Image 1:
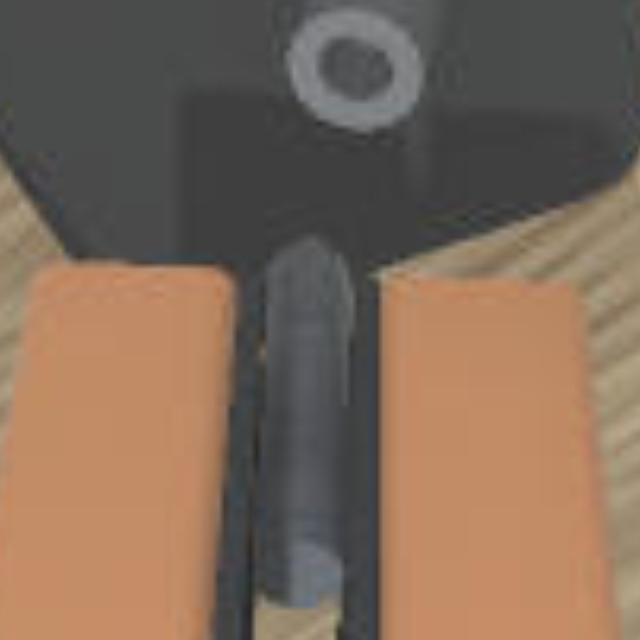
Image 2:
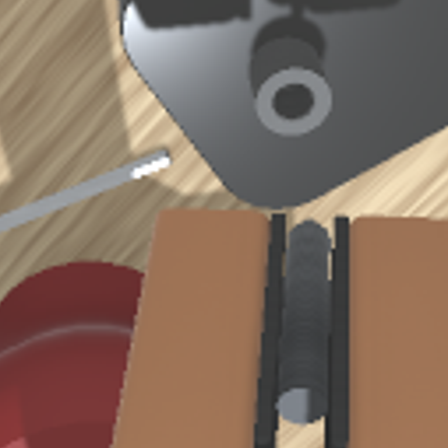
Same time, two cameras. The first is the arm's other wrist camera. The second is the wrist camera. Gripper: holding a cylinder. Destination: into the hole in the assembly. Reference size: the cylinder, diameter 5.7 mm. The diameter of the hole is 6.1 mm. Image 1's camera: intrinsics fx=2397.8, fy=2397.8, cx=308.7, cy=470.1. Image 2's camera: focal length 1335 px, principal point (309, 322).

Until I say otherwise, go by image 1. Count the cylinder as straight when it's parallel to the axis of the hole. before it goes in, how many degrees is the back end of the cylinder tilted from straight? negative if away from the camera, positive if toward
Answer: +3°
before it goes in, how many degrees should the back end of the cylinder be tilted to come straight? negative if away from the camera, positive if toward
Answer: -3°
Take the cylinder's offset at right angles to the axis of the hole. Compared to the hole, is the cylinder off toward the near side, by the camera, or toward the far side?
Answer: Toward the near side, 2.6 mm.
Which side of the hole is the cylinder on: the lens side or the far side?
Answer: the lens side
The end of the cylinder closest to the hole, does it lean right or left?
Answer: It leans left.
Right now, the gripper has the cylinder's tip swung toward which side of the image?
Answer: Left
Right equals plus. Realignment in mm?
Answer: -1.2 mm
